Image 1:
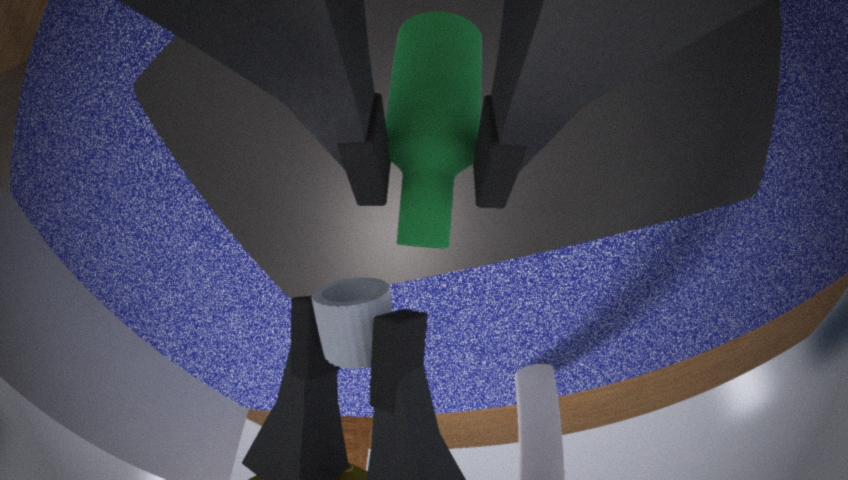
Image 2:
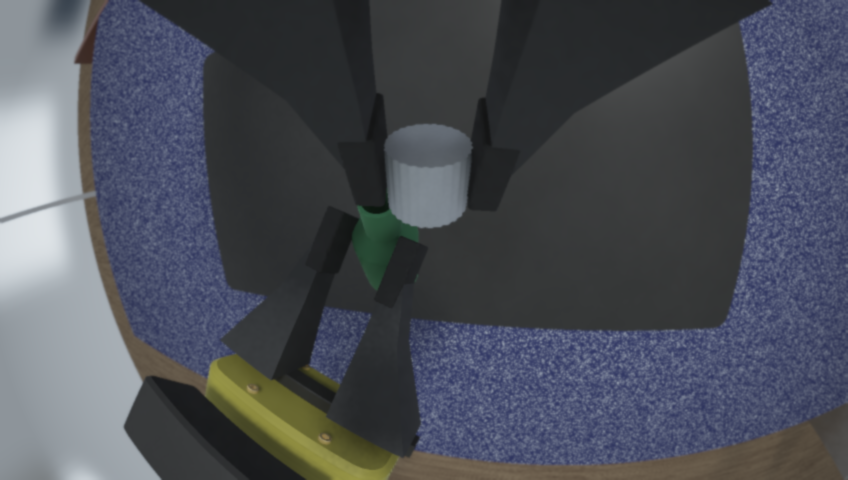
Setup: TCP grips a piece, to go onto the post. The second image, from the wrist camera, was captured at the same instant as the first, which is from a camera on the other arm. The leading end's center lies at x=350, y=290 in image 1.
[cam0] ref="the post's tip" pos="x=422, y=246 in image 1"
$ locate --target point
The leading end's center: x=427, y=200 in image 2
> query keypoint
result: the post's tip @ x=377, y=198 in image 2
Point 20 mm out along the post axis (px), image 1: x=416, y=320
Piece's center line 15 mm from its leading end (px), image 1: x=358, y=339
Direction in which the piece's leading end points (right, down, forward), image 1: [-0.07, -0.97, -0.22]
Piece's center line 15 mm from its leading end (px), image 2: x=428, y=153
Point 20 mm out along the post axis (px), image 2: x=369, y=159
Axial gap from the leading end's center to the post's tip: 13 mm
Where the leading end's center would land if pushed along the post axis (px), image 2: x=426, y=223
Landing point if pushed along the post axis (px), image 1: x=354, y=240
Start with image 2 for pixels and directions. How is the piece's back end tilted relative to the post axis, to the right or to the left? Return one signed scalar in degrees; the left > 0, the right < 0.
-1
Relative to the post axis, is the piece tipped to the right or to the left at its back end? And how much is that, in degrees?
Right, 1°
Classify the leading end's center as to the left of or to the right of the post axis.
Right
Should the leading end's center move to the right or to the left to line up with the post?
Left
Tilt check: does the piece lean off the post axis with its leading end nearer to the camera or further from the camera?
Nearer
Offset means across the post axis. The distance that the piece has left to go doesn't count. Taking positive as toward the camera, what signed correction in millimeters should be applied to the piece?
-11 mm
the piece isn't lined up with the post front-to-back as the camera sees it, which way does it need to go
back, away from the camera
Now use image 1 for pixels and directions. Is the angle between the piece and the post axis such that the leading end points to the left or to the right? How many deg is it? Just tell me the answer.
Left, 10°
